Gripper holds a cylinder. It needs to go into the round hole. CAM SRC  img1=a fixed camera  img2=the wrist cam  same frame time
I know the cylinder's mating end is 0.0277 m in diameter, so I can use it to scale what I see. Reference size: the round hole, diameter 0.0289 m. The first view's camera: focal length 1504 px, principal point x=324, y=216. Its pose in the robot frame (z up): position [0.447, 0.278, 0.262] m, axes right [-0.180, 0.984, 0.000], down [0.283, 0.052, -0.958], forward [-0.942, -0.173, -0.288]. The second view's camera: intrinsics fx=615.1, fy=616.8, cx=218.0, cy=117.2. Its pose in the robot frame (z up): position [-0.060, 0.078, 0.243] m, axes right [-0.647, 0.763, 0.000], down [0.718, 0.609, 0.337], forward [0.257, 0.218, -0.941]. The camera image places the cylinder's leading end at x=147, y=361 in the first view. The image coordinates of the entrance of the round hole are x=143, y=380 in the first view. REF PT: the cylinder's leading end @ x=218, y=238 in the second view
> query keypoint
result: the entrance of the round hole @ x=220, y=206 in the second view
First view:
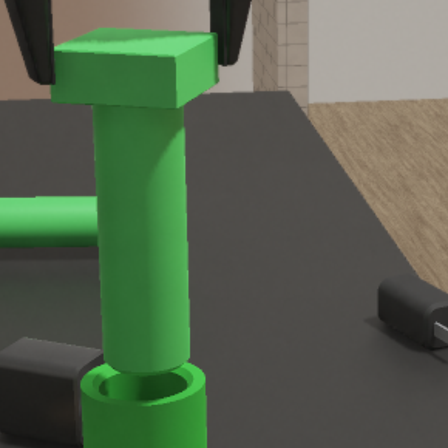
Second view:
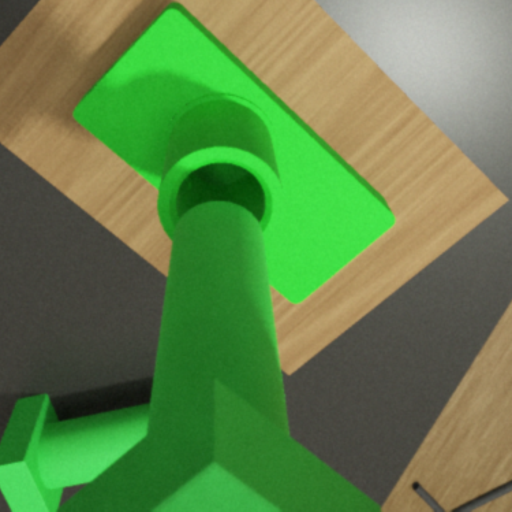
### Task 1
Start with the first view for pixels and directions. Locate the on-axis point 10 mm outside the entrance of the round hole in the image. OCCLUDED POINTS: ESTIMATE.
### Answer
x=142, y=352
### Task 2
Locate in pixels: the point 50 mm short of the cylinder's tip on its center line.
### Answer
x=141, y=212
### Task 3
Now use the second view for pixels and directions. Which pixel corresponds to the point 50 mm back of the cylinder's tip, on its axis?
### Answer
x=217, y=351
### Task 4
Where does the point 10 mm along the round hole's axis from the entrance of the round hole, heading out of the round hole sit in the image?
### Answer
x=221, y=222
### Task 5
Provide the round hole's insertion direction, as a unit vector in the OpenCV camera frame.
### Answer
[0.00, -0.34, 0.94]
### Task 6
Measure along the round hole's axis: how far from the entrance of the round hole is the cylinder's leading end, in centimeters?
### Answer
0.91 cm
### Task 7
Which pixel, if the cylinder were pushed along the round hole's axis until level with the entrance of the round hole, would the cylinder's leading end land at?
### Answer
x=218, y=223
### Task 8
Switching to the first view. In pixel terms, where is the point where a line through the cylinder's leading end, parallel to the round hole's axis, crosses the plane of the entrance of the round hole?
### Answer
x=148, y=387
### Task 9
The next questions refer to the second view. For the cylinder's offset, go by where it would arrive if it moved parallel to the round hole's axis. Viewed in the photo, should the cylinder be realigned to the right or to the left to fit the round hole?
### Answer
Right
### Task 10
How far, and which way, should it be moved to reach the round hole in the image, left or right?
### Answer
0.9 mm right
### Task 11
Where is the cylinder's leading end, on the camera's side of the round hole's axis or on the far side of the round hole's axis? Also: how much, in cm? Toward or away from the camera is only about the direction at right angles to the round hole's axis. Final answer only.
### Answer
far side, 0.62 cm
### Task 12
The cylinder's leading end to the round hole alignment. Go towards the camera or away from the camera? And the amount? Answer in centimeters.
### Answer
towards, 0.62 cm
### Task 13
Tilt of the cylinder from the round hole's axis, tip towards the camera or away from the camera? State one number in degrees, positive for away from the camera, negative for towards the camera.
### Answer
0.0
